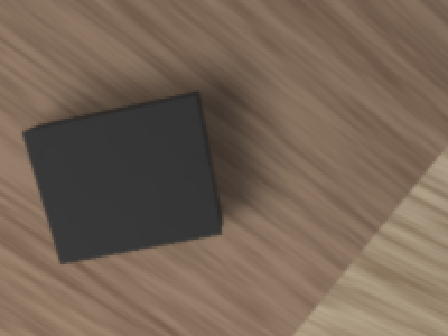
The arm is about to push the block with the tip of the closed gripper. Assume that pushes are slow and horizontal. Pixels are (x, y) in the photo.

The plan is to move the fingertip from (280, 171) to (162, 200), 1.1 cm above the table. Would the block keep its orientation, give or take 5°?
No.
